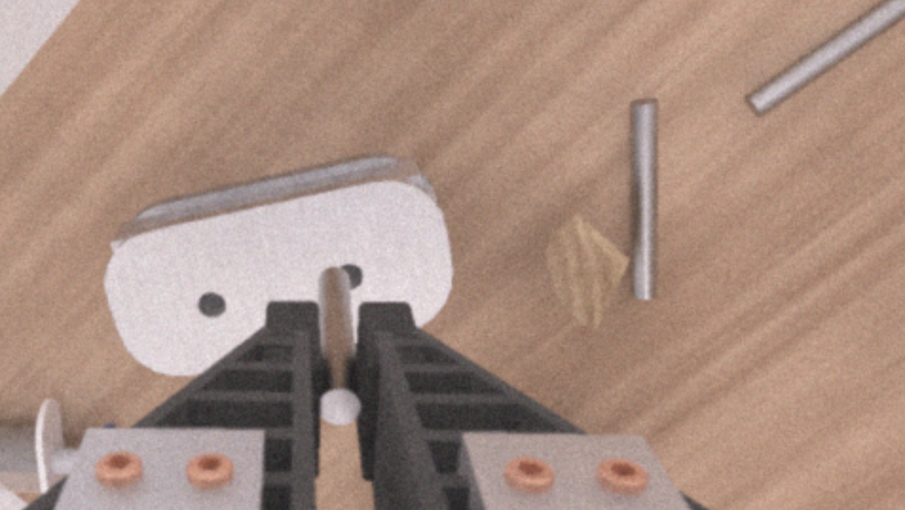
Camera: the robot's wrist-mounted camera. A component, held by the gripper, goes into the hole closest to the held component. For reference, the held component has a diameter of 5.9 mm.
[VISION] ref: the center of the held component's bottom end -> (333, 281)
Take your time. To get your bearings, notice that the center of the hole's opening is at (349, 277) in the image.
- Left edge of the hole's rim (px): (335, 278)
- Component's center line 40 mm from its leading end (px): (338, 386)
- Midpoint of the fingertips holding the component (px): (336, 354)
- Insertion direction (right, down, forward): [0.04, -0.48, 0.88]
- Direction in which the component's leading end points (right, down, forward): [0.04, -0.50, 0.87]
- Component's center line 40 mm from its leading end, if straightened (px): (340, 382)
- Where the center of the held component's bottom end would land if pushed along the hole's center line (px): (330, 234)

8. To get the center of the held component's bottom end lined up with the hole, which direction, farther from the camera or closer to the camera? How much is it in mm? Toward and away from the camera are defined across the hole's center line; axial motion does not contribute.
Farther, 10.1 mm

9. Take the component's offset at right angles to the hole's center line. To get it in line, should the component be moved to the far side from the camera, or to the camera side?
To the far side from the camera, 10.1 mm.

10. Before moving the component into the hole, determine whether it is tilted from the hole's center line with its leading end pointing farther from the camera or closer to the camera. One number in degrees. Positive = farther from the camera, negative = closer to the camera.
-1

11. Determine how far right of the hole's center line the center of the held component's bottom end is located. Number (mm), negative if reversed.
-3.1

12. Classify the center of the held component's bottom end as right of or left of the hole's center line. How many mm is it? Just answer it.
Left, 3.1 mm

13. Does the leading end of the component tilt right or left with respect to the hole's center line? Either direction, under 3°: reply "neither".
neither
